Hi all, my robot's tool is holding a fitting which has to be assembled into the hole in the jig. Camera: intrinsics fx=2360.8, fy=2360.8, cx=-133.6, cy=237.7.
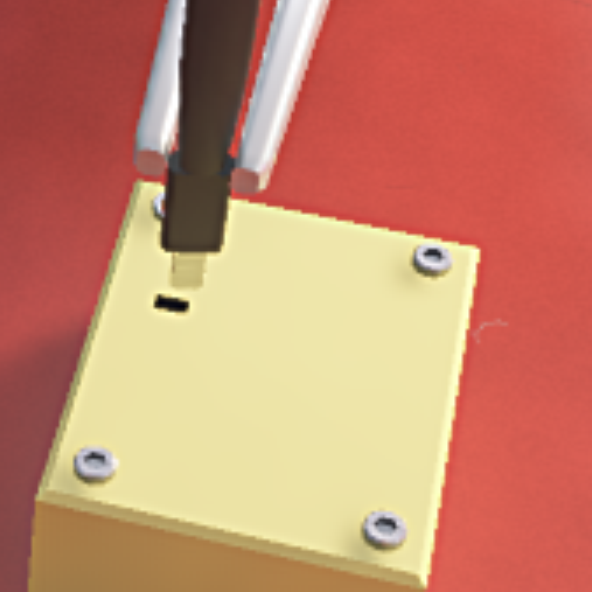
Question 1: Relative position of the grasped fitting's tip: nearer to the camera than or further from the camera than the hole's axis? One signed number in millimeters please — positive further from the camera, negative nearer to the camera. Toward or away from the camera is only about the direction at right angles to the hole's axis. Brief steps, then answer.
Tip at [185, 284], hole at [171, 304]
Gap along the axis ≈ 11.6 mm
Pushed straight in, it lands at [175, 352]
Its miss has a component of 47.5 px nearer to the camera
Scale that way ≈ 5.98 px/mm
Offset = 47.5 / 5.98 = 7.9 mm
Answer: -7.9
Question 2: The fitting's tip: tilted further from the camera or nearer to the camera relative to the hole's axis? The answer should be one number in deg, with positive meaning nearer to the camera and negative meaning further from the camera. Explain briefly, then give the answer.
Tip at [185, 284]
30 mm back along its center line: [207, 116]
If it were straight, that would be at [213, 87]
The difference has a component of 27.7 px nearer to the camera
At about 6.13 px/mm, that's 27.7 / 6.13 = 4.5 mm
Its upper end leans asin(4.5 / 30) = 9° that way, so its tip points further from the camera
Answer: -9
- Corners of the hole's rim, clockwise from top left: [156, 293], [190, 300], [186, 315], [152, 307]
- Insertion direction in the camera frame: [0.00, 0.72, 0.70]
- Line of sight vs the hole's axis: 45°
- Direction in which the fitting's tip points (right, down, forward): [0.03, 0.60, 0.80]
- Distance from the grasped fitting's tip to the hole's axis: 8.0 mm
